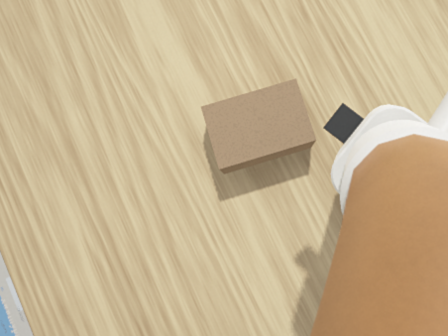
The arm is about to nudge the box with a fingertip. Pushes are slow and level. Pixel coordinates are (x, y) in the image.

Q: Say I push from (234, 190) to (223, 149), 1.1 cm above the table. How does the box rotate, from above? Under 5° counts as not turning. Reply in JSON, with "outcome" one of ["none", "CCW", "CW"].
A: {"outcome": "CW"}
